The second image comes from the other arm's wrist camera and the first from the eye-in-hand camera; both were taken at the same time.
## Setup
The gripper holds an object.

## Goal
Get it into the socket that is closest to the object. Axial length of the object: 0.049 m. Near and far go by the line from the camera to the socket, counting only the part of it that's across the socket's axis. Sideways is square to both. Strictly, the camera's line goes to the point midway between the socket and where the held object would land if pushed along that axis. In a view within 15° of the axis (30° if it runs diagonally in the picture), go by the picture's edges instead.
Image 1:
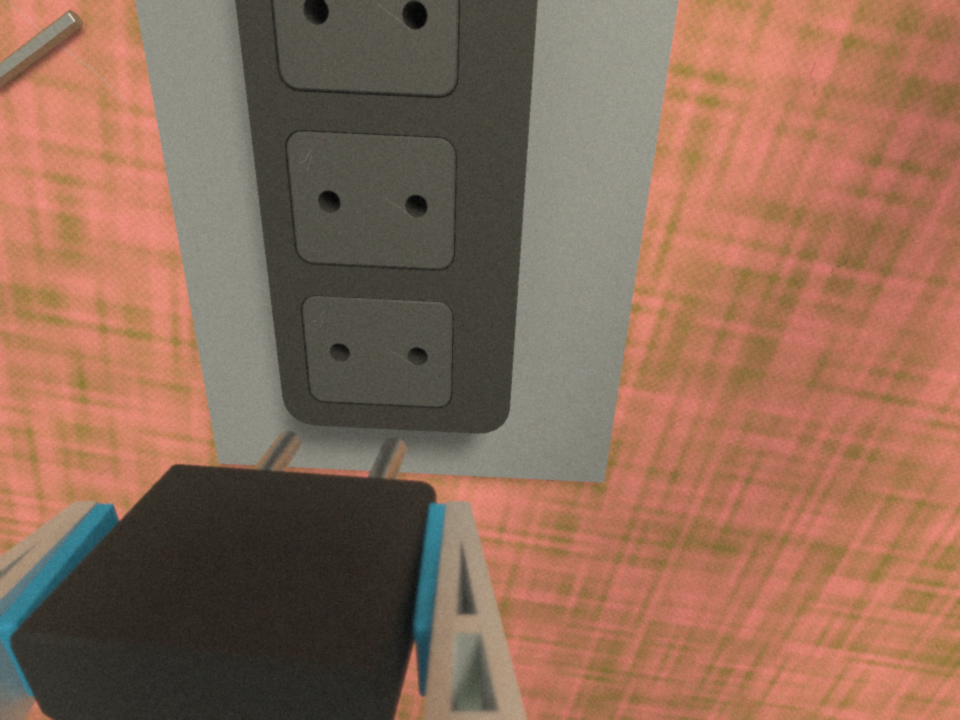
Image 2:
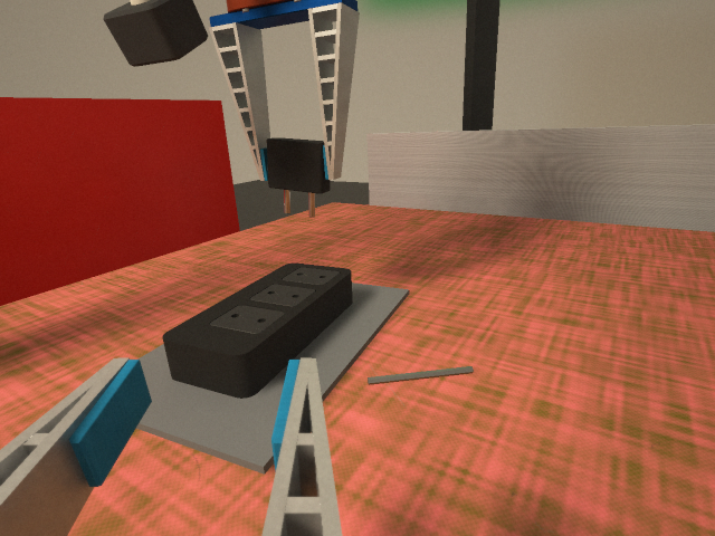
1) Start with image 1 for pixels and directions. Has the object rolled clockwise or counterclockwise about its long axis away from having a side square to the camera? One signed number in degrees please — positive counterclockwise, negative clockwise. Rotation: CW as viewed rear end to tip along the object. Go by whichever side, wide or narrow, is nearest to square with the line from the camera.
30
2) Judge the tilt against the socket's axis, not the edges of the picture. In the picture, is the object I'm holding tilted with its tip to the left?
No
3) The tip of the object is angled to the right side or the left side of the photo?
It is angled to the right side.
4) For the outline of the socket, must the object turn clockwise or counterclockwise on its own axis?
clockwise
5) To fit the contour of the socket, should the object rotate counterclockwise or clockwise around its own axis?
clockwise
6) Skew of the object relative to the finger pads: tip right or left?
right
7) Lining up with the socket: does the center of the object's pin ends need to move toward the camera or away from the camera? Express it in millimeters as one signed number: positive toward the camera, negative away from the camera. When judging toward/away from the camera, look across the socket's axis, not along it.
-5.4
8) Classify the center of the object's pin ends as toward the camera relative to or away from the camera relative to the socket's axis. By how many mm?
toward, 5.4 mm
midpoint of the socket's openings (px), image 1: [378, 354]
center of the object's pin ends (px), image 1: [342, 443]
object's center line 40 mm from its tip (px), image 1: [236, 628]
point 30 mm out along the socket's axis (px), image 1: [352, 419]
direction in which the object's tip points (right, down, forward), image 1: [0.11, -0.44, 0.89]
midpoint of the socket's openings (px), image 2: [311, 275]
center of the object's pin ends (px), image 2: [299, 215]
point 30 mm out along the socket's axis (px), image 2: [307, 235]
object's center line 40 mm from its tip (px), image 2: [298, 154]
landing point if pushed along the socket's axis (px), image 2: [305, 277]
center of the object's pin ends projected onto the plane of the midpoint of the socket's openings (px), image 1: [386, 336]
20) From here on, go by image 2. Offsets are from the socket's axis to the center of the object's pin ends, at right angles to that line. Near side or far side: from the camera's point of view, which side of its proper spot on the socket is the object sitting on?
Near side
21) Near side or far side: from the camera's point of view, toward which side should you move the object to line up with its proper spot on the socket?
Far side
